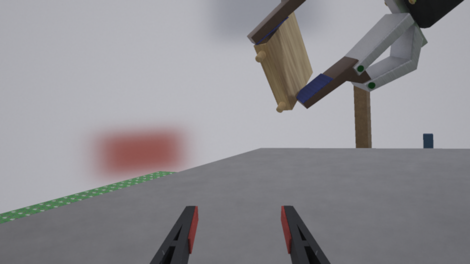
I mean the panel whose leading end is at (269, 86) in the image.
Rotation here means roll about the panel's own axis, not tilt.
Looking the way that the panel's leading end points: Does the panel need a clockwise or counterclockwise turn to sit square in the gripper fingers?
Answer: clockwise
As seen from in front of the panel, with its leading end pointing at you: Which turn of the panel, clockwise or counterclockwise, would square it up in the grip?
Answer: counterclockwise
